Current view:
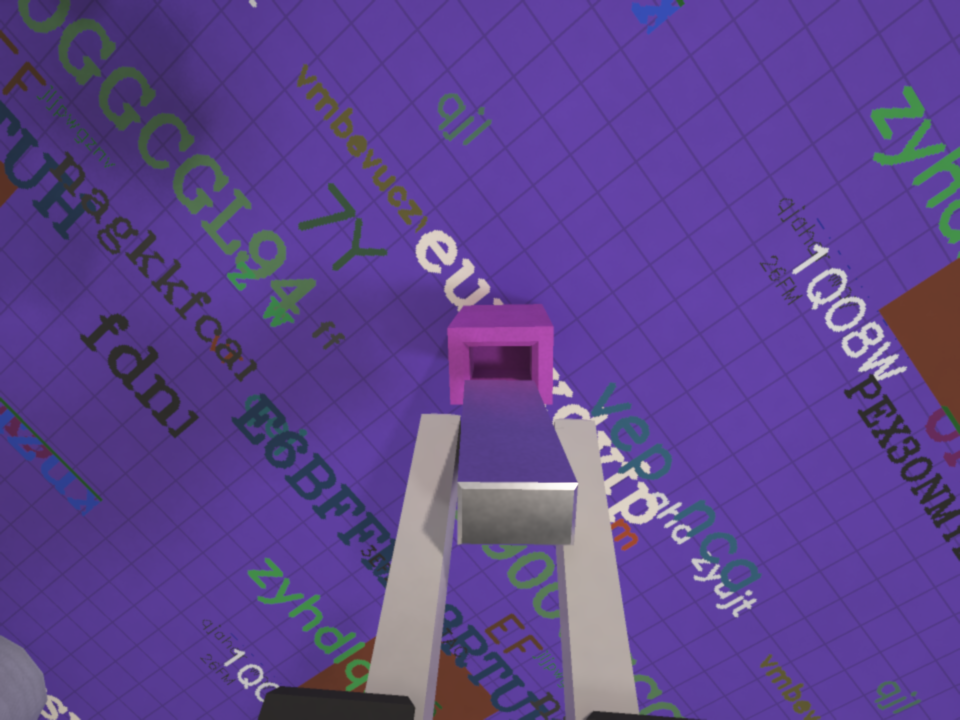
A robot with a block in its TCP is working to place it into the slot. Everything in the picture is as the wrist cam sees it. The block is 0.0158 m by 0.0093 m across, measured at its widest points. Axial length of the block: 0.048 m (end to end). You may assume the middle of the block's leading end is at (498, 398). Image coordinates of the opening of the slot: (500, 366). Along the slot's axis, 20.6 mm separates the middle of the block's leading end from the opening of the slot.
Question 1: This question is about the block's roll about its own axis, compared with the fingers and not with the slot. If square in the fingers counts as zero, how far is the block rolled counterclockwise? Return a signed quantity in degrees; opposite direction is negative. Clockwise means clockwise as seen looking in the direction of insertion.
0

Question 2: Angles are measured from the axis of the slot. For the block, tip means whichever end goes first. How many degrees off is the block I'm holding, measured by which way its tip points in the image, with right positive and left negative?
-4°

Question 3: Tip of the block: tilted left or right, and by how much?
Left by 4°
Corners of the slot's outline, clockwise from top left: (468, 347), (532, 347), (532, 385), (469, 385)
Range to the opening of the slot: 12.9 cm
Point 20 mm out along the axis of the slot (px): (498, 389)
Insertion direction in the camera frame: [0.07, -0.22, 0.97]
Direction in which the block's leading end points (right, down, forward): [0.00, -0.22, 0.97]
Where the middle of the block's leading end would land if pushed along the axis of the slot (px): (500, 374)
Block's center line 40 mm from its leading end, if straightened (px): (492, 486)
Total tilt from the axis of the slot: 4 degrees
